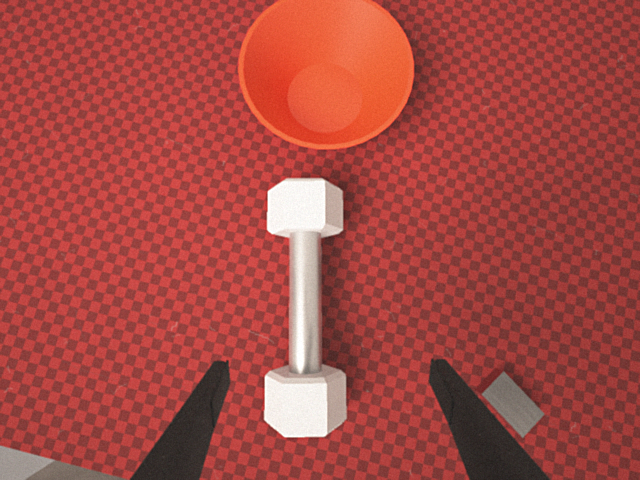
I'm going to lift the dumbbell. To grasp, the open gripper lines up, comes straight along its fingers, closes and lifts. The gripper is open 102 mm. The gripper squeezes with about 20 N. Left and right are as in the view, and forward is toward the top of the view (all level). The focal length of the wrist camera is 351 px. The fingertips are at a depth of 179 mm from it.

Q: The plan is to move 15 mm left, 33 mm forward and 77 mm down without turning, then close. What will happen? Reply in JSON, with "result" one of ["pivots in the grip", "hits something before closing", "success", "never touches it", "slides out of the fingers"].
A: {"result": "success"}
